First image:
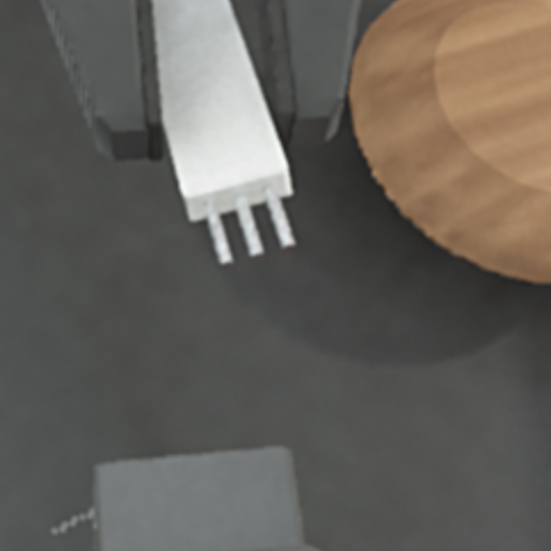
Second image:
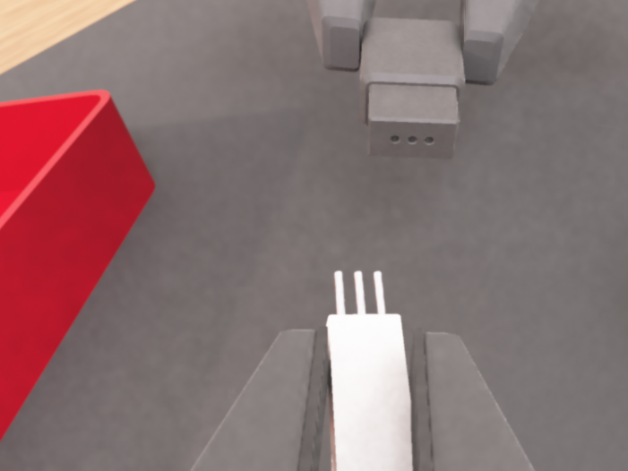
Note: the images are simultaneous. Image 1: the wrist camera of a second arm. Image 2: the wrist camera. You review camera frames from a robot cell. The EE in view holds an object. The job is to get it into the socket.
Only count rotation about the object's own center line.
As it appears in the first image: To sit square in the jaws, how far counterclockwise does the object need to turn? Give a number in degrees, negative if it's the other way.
-8.8

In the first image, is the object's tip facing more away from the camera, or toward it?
toward

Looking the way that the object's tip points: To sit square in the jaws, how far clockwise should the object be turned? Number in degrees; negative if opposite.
-8.8

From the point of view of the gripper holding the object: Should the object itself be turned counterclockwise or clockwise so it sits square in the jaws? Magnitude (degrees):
counterclockwise, 8.8°
